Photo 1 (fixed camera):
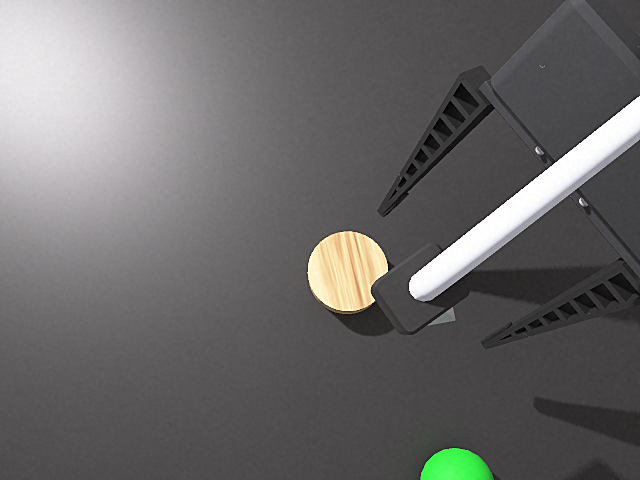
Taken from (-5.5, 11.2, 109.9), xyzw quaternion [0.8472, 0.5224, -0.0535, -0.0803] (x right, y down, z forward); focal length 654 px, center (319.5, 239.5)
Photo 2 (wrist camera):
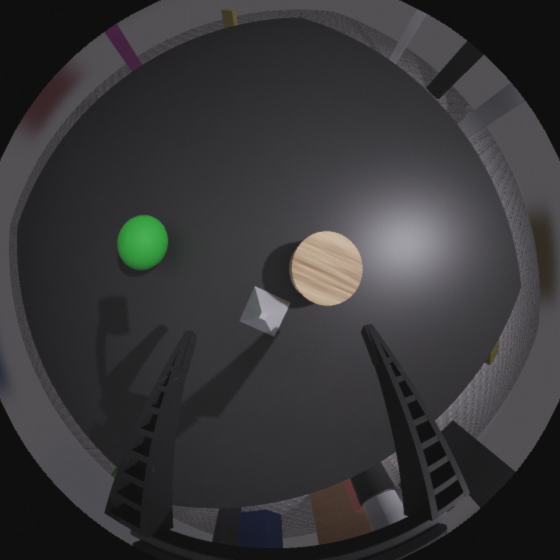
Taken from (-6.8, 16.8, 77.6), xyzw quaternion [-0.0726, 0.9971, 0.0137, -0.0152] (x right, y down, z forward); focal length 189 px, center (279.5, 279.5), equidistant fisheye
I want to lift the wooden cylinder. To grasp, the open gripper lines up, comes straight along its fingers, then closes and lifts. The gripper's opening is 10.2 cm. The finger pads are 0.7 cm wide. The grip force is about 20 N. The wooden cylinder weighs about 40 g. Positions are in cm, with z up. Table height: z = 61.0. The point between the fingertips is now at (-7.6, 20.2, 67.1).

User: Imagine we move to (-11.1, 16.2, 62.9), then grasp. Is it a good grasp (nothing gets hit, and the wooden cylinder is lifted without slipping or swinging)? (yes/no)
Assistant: yes

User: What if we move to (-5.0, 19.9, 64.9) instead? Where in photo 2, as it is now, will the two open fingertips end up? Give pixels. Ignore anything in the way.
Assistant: (178, 313) and (316, 311)

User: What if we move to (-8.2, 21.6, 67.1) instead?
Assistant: (203, 356) and (364, 349)
